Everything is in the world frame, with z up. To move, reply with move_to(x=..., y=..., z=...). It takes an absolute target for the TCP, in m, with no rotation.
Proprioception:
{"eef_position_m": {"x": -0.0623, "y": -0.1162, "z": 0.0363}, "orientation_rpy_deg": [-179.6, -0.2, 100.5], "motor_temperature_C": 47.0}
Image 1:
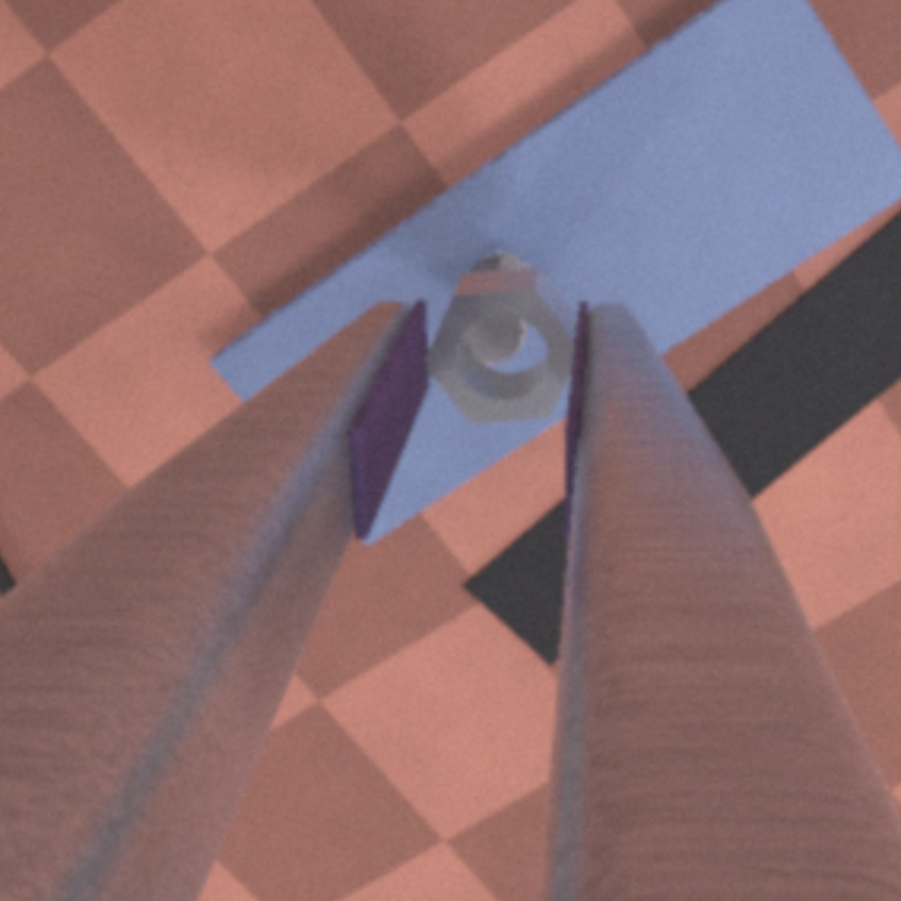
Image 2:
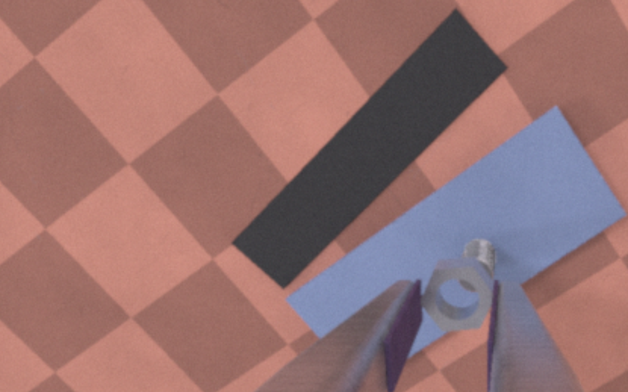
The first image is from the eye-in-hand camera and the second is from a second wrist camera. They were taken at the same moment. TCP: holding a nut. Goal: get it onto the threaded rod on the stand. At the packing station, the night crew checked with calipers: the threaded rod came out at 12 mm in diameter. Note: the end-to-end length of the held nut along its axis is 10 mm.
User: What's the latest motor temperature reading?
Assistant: 47.0 C
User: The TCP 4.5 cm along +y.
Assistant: move_to(x=-0.0623, y=-0.0712, z=0.0363)
